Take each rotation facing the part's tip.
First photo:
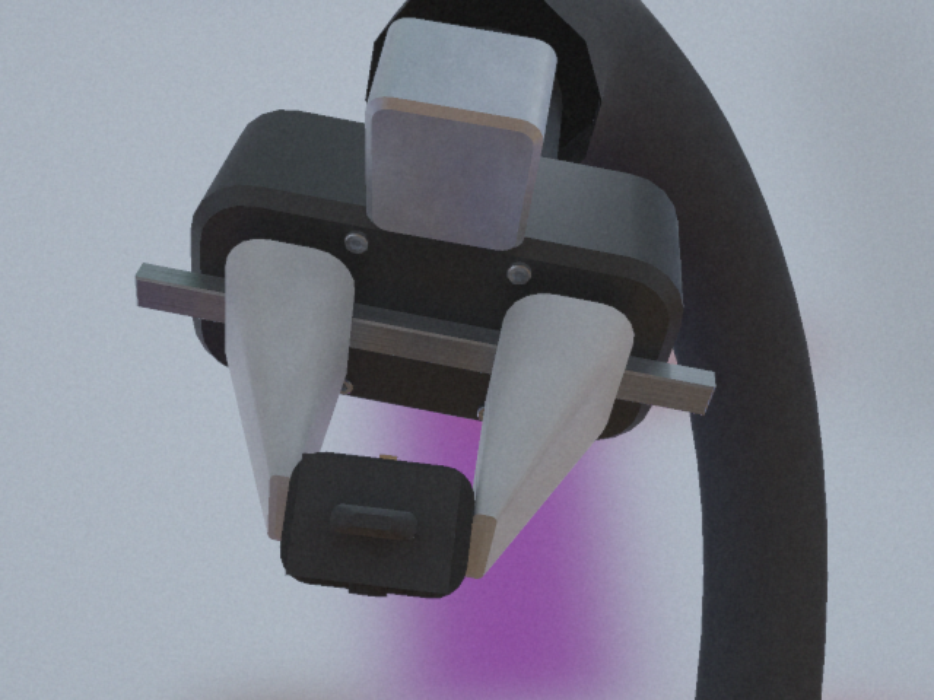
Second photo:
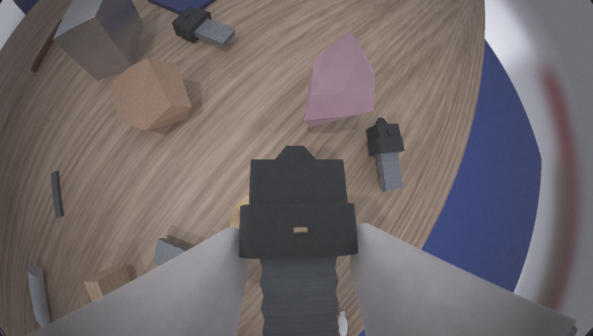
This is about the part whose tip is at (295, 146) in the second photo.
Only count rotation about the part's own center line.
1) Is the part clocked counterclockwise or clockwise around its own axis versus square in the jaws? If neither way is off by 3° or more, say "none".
counterclockwise
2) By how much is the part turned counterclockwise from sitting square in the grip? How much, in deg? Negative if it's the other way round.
4.0
